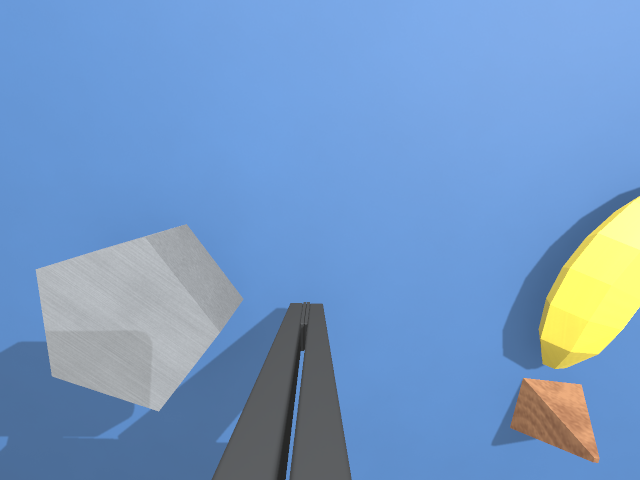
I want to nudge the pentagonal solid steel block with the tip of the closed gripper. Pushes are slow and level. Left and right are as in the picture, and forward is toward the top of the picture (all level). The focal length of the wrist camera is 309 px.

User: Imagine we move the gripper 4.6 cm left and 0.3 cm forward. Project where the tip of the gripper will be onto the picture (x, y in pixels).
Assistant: (217, 307)

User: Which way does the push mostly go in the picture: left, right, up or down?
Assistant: left

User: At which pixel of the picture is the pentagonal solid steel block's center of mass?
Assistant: (147, 310)

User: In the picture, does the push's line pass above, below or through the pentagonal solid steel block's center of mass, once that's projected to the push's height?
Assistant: Through it

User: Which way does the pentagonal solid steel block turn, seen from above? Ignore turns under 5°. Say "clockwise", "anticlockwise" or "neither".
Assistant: neither

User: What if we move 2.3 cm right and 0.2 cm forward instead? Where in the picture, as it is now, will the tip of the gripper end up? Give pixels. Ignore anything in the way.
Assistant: (352, 310)

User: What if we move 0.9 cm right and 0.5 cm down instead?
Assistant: (324, 311)

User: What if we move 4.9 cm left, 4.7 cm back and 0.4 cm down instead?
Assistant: (221, 389)

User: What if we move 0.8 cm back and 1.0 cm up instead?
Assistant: (305, 339)
